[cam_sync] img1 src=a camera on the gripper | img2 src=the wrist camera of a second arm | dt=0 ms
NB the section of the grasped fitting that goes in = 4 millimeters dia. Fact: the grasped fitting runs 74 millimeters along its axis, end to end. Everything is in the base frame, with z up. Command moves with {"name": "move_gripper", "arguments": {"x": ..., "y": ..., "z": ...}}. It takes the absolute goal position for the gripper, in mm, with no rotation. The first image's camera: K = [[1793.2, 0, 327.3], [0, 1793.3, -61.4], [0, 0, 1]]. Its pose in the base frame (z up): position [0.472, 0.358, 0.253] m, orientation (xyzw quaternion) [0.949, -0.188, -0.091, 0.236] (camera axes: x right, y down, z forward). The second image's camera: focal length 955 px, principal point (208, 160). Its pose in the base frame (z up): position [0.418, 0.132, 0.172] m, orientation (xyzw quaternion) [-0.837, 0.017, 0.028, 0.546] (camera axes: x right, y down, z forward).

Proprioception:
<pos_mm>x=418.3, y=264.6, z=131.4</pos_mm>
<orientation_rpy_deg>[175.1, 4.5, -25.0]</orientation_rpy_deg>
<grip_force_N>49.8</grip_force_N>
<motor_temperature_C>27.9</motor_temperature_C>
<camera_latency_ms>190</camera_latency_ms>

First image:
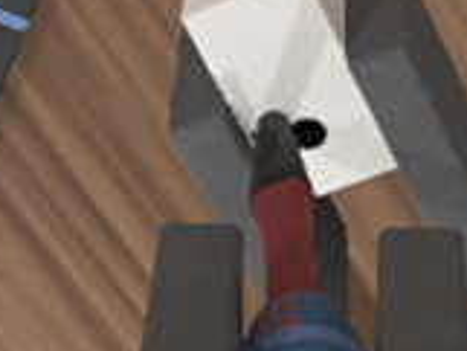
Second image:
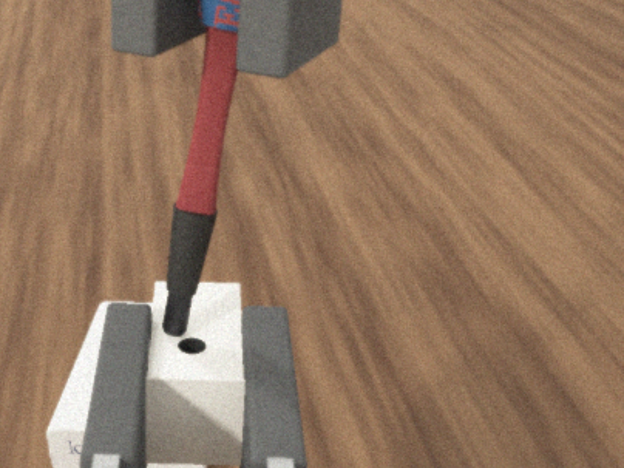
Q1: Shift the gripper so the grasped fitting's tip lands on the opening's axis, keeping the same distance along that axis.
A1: {"name": "move_gripper", "arguments": {"x": 421.2, "y": 261.6, "z": 131.1}}
